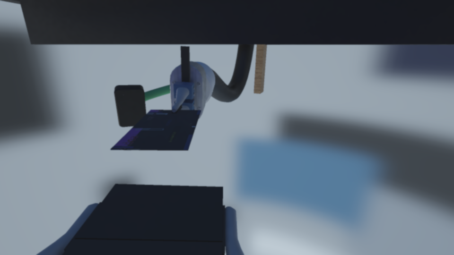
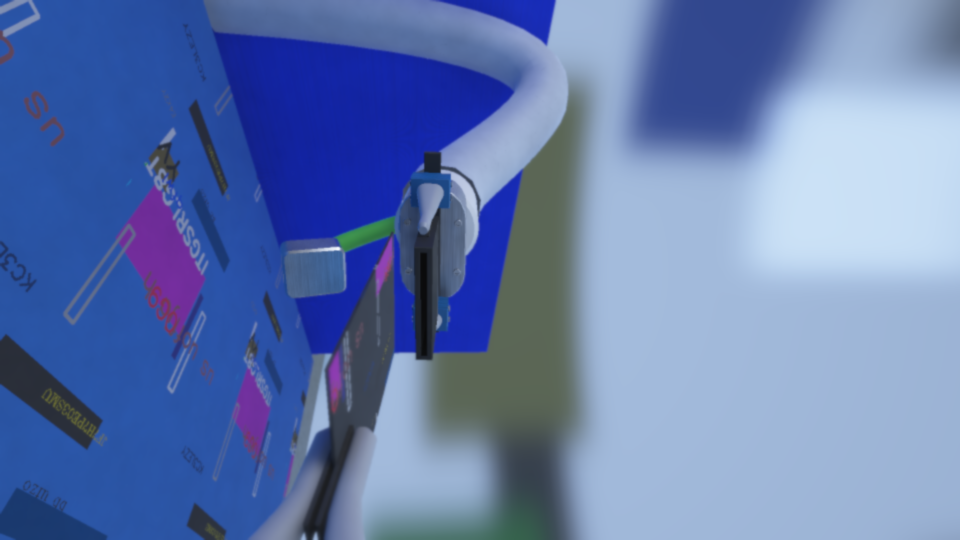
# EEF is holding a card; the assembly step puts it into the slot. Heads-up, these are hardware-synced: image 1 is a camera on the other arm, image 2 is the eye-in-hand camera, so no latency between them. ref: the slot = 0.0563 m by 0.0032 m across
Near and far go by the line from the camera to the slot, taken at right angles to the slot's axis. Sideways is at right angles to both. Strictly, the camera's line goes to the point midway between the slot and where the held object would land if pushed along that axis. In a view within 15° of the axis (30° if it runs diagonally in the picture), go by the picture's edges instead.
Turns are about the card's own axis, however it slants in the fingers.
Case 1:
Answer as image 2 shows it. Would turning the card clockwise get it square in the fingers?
no
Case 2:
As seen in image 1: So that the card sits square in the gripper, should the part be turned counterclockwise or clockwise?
clockwise
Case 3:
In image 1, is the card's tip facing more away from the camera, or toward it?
toward
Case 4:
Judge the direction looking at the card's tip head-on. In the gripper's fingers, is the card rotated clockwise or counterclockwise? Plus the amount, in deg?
counterclockwise, 3 degrees
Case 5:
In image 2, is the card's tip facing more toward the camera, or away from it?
away
